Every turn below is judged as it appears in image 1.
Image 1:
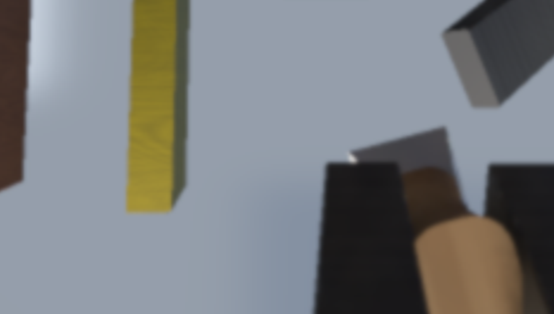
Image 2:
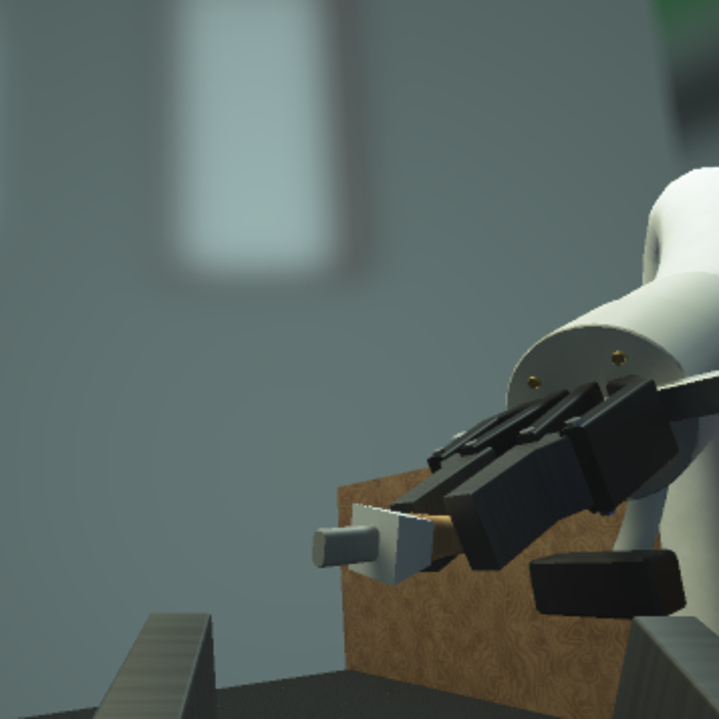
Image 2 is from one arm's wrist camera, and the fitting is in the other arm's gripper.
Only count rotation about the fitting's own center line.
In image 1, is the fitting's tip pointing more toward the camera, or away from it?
Away
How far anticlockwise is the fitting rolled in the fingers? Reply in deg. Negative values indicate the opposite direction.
15
